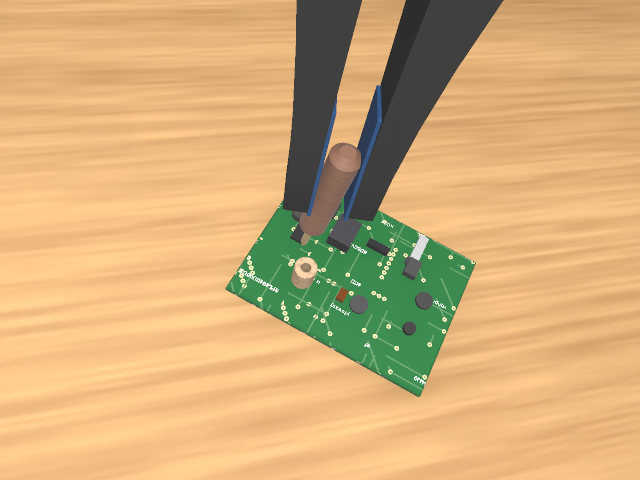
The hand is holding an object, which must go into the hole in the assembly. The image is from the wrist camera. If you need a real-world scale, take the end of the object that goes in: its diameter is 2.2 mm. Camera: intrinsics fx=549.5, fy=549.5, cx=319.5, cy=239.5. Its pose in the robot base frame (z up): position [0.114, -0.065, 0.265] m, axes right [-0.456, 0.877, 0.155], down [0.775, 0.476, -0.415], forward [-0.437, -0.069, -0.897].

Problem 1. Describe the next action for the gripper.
Tilt the object's upper end 4° left, pivoting on its tip. Shift the object 3.3 mm right and 1.5 mm toward the camera. Then guide it straight in.
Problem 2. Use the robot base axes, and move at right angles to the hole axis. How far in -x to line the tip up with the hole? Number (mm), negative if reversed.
-0.8
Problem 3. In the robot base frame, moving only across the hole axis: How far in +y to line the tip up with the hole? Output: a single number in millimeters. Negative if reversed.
3.5
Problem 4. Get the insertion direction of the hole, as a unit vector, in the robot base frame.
[0.00, 0.00, -1.00]
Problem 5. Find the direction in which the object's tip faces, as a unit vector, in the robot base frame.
[0.03, -0.07, -1.00]
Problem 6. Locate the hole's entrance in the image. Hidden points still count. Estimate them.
(306, 267)
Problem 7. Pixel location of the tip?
(302, 245)
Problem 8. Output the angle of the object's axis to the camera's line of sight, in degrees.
26°
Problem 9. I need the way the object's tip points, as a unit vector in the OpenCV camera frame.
[-0.23, 0.41, 0.89]
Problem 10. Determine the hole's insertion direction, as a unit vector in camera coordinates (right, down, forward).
[-0.16, 0.41, 0.90]
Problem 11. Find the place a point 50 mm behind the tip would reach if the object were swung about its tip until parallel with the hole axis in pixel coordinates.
(330, 155)
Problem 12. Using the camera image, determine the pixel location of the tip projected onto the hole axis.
(311, 252)
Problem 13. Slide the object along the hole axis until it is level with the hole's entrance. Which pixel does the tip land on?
(297, 259)
